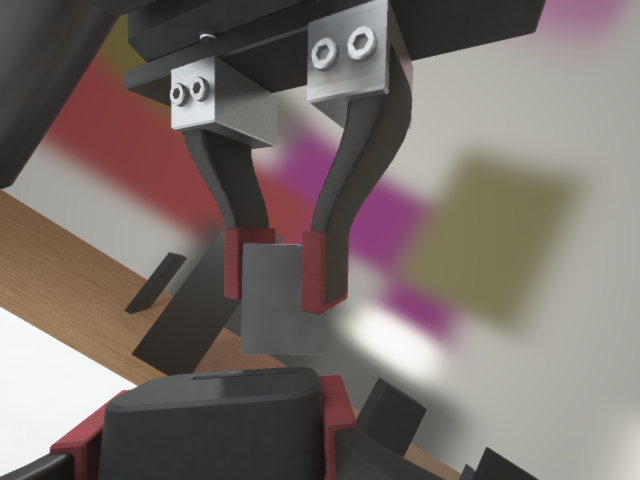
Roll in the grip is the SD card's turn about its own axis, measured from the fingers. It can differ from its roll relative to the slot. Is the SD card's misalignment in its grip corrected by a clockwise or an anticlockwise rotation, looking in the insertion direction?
Clockwise
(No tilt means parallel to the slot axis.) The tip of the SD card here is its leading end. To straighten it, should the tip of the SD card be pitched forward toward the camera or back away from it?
The tip should be pitched forward toward the camera.
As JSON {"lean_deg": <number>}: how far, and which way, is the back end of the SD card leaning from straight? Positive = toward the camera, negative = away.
{"lean_deg": 17}
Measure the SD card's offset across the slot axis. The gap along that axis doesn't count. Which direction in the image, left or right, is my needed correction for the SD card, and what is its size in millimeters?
Left, 9.0 mm
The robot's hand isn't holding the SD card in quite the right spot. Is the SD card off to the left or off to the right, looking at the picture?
It's off to the right.
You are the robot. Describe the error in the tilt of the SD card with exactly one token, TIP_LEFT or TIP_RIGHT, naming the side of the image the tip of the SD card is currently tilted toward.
TIP_LEFT
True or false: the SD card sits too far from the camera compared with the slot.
True
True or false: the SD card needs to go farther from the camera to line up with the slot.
False
